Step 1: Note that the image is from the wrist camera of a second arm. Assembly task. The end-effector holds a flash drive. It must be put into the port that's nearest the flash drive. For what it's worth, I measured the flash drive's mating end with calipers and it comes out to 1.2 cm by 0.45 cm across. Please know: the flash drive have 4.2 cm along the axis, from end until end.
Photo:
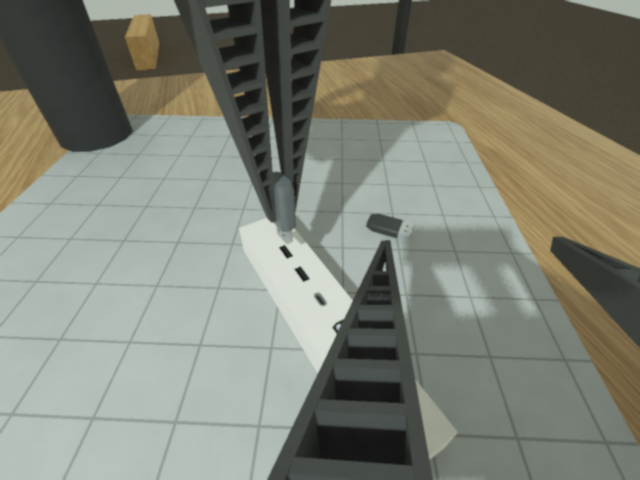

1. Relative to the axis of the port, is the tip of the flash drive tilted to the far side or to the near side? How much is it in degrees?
near side, 1 deg
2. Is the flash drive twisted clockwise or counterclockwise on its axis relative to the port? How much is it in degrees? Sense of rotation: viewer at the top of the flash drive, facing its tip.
counterclockwise, 6 deg
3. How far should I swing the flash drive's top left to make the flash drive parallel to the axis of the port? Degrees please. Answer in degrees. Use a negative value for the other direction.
-1
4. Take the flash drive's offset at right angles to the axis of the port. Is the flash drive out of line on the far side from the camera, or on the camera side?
On the camera side, 4.9 mm.
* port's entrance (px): (285, 251)
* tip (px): (285, 238)
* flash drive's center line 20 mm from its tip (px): (282, 212)
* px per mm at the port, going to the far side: 1.1
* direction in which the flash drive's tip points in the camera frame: [0.01, 0.73, 0.68]
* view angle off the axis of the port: 44 deg
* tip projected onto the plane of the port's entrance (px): (286, 257)
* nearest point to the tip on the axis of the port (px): (284, 232)
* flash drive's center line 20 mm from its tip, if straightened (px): (282, 212)
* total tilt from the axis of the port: 1 deg
